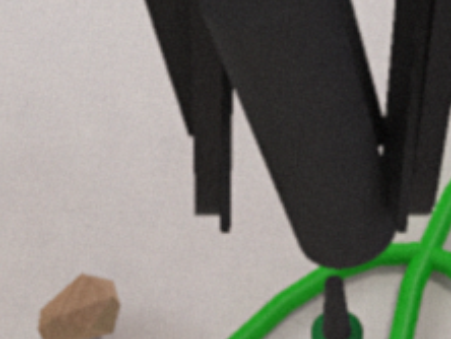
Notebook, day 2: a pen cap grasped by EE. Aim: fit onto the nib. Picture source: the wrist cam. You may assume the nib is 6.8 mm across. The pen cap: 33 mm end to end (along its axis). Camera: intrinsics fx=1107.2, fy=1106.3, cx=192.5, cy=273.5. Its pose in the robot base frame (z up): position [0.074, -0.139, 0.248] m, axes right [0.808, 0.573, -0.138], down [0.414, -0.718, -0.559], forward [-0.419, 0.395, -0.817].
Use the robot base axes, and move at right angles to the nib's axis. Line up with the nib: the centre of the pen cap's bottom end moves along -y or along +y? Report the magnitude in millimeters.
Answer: -y, 1 mm
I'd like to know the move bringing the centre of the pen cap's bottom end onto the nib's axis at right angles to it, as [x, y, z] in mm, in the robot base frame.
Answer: [-1.5, -0.8, 0.0]
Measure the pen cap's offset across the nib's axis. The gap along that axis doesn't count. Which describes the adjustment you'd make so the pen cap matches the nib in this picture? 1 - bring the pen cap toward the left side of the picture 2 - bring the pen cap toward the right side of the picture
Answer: 1
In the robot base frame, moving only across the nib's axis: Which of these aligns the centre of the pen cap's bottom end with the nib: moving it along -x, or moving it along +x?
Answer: -x
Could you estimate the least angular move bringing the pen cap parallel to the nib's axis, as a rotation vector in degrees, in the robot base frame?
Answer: [-4, 10, 0]
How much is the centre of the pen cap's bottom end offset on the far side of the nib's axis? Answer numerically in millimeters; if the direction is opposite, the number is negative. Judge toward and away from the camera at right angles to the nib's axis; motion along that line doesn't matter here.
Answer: 0
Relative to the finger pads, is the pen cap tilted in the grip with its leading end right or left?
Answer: Right
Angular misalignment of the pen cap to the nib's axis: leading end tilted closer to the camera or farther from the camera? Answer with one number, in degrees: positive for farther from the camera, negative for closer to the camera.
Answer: -2
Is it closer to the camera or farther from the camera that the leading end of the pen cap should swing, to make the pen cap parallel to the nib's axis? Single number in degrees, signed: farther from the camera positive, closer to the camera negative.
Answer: +2
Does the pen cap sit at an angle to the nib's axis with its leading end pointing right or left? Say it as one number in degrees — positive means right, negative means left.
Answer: +10
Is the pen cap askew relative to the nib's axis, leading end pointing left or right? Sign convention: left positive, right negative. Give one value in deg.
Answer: -10
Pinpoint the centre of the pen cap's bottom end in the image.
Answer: (347, 229)
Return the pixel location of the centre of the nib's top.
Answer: (333, 282)
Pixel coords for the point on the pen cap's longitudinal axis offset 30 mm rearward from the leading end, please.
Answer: (270, 8)
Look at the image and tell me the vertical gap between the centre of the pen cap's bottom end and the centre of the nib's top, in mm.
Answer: 10 mm
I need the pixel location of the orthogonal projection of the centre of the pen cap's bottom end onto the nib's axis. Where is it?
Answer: (330, 228)
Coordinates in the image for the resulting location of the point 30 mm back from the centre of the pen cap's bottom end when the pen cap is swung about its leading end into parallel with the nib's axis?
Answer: (338, 5)
